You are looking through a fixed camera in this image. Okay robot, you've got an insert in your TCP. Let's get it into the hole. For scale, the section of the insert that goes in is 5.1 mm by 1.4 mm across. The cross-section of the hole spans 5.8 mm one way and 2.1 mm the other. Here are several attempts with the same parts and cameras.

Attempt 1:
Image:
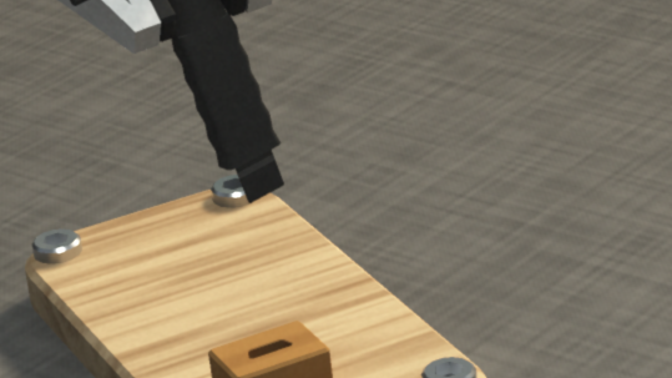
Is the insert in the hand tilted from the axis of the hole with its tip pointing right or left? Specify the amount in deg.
right, 12.8 degrees
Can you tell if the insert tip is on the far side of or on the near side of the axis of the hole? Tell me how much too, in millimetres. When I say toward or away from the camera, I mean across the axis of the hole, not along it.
near side, 1 mm
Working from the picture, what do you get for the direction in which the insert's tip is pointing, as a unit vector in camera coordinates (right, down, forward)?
[0.32, 0.87, 0.38]

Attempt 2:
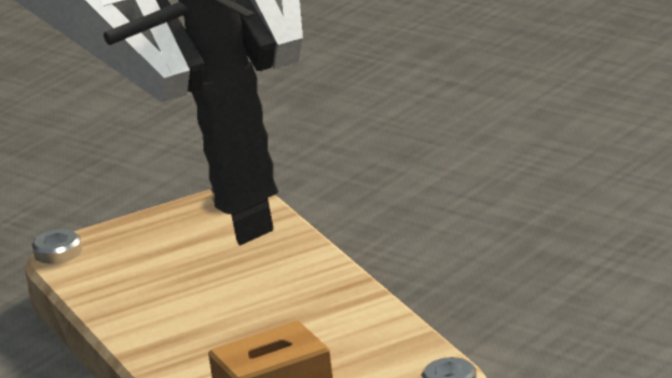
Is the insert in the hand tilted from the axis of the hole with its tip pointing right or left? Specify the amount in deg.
right, 3.0 degrees
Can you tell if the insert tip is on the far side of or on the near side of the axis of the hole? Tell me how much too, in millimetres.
0 mm
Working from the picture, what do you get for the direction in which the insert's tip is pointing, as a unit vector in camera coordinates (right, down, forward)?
[0.14, 0.86, 0.49]

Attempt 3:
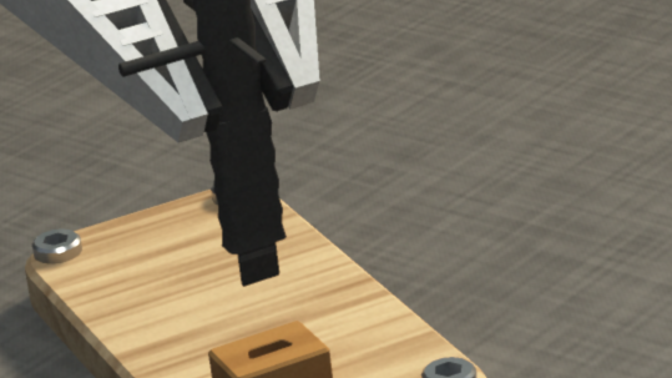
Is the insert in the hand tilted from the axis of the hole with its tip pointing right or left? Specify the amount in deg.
0.0 degrees
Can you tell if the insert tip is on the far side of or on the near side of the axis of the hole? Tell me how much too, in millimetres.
0 mm
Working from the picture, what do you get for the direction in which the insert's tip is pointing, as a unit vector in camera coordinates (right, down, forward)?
[0.09, 0.88, 0.47]
